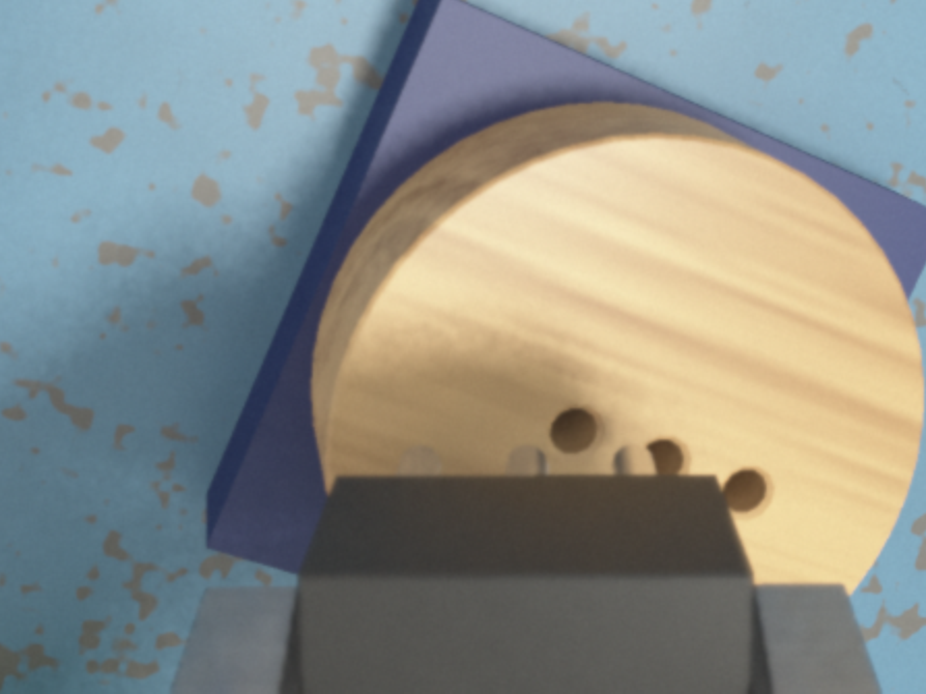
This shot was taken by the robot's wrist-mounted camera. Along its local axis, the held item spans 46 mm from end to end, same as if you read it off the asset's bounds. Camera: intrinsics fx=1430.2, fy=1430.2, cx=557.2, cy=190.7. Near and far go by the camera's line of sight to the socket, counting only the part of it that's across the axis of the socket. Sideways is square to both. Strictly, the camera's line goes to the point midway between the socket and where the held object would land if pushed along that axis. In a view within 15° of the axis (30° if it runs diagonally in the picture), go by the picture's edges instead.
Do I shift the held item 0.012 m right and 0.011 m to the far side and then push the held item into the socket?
No. Swing the held item's rear end 8.6 deg right and 9.9 deg to the far side, pivoting on its tip. Turn it 23.9 deg clockwise, as seen from its rear end. Then make that move, and push it straight in.

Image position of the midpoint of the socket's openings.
(642, 507)

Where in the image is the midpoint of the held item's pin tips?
(526, 515)

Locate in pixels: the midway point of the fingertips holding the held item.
(526, 635)

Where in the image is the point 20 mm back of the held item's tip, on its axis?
(526, 589)

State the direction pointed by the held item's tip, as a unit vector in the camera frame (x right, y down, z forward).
[-0.02, -0.15, 0.99]

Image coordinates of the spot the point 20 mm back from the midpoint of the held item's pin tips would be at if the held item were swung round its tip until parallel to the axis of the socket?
(568, 601)

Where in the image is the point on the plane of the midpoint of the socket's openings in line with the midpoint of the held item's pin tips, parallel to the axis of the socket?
(514, 490)
